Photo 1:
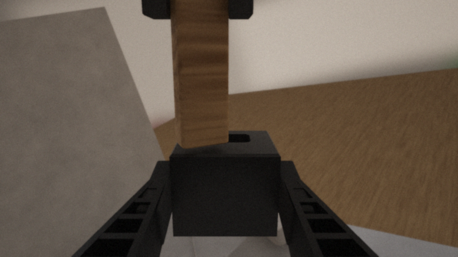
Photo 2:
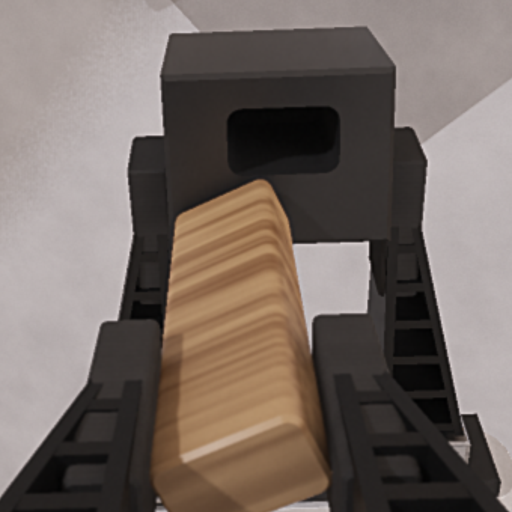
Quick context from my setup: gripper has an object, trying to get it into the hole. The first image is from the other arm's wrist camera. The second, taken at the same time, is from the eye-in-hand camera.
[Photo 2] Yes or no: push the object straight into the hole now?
No. Roll the object 24° clockwise, as seen from its back end. Shift the object 11.3 mm right and 14.0 mm to the near side. Then guide it straight in.

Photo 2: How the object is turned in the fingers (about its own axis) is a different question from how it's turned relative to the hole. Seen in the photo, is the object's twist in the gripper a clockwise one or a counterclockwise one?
It's a counterclockwise twist.

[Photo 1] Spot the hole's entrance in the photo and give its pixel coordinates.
(226, 137)

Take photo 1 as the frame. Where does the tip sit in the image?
(202, 142)

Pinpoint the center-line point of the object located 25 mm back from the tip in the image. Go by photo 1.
(200, 80)

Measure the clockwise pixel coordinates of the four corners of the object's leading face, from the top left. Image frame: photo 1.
(176, 141), (218, 136), (228, 143), (183, 149)

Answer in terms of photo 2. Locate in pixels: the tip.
(232, 221)

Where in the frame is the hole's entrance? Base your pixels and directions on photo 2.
(283, 141)

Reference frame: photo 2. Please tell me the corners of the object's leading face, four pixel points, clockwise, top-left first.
(176, 218), (264, 178), (287, 225), (201, 263)

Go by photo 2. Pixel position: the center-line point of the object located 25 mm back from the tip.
(234, 283)

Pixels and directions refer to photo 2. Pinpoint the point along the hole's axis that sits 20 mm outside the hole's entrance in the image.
(291, 180)

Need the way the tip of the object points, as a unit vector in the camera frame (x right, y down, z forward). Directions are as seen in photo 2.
[0.01, -0.35, 0.94]

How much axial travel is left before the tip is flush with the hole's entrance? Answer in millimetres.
2.7 mm

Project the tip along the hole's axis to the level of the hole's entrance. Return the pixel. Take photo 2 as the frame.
(231, 216)

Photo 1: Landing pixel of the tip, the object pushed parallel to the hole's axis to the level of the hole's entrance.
(202, 148)
